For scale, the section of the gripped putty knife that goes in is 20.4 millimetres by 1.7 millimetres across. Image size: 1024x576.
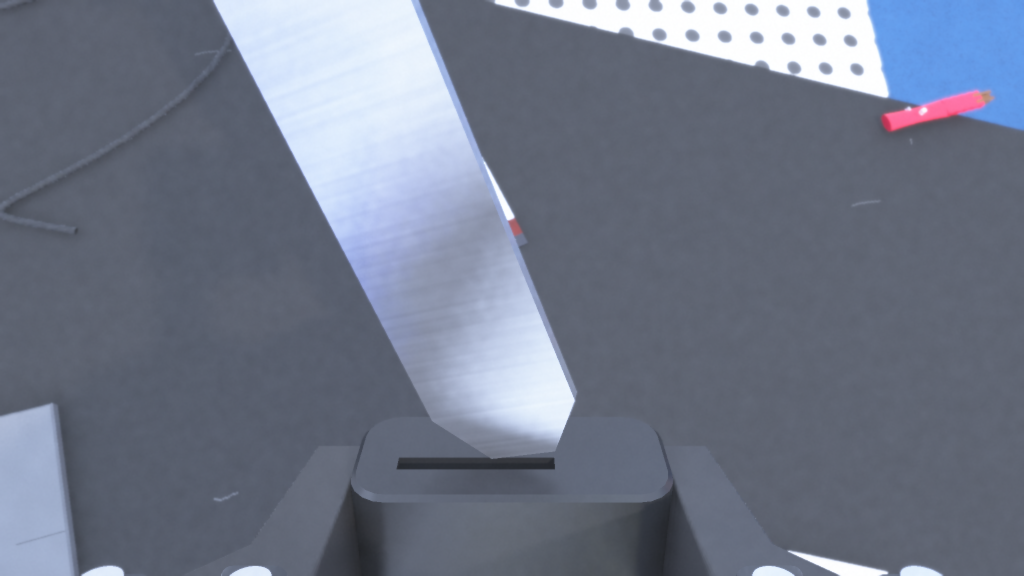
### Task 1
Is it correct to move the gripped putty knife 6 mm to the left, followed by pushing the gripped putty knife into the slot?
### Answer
Not yet. Tilt the gripped putty knife's tail end 21 deg to the right, pivoting on its tip. Twist it 15 deg anticlockwise, as seen from its tail end. Then make that move, and slide it straight in.
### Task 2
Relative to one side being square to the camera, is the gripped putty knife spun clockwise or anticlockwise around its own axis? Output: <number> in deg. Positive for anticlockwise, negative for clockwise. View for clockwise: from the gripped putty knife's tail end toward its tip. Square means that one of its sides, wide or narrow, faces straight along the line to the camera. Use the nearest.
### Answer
-30
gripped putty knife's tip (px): x=523, y=453
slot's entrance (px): x=476, y=463
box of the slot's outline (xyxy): [396, 457, 555, 469]
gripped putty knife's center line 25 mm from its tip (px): x=451, y=297
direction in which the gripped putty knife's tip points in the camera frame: [0.35, 0.84, 0.41]
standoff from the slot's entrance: 2 mm
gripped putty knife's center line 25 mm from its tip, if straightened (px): x=524, y=283
